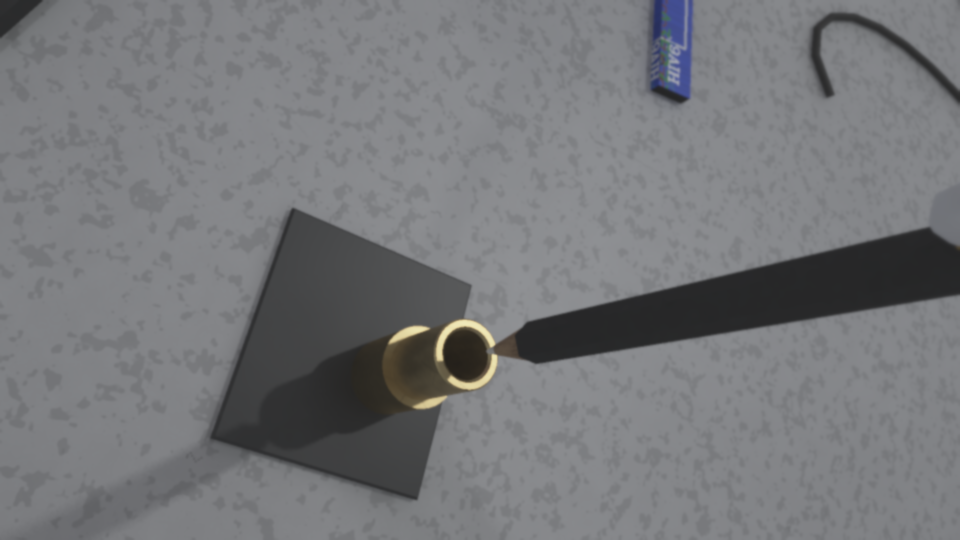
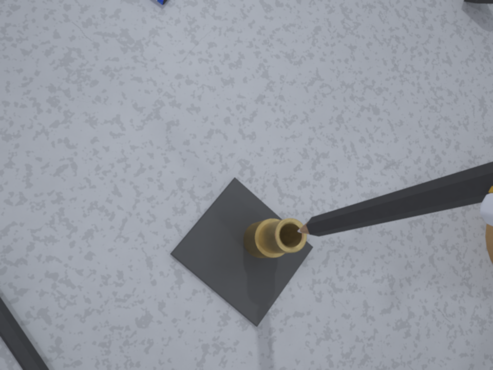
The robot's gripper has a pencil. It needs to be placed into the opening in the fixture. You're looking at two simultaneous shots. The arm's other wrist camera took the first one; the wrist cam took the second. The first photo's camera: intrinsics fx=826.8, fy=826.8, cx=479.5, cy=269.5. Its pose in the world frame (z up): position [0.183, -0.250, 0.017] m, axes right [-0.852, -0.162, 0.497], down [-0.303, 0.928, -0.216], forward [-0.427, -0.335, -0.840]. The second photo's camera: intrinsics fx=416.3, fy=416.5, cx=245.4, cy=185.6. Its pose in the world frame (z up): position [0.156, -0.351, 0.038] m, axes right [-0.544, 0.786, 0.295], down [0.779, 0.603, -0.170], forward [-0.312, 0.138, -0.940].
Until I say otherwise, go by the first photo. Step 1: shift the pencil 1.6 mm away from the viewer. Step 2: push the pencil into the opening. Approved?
Not yet. That move goes the wrong way. Swing the pencil's rear end 3 degrees toward the viewer, pivoting on its leading end. Shift the pencil 1.6 mm toward the viewer. Then guide it straight in.
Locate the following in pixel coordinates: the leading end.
(488, 351)
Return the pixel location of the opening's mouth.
(467, 354)
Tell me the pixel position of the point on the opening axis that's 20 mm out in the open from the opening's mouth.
(515, 341)
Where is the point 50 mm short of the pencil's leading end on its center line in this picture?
(655, 318)
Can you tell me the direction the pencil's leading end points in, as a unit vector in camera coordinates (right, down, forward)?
[-0.55, 0.19, 0.81]
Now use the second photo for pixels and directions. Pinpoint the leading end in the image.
(298, 231)
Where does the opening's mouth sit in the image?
(291, 235)
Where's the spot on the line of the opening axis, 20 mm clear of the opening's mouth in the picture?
(310, 232)
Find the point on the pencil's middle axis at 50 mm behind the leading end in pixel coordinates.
(363, 214)
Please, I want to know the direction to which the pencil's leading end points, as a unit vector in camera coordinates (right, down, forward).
[-0.33, 0.21, 0.92]
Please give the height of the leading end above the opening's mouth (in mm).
6.3 mm
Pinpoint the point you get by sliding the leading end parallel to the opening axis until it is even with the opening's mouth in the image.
(292, 232)
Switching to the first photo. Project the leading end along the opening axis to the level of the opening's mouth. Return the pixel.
(473, 355)
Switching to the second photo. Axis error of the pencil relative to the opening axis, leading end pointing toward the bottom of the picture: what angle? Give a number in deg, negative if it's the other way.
2
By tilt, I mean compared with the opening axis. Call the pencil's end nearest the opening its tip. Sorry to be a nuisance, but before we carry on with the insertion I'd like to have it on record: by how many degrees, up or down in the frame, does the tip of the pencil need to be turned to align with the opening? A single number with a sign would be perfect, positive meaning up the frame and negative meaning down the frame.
+2°
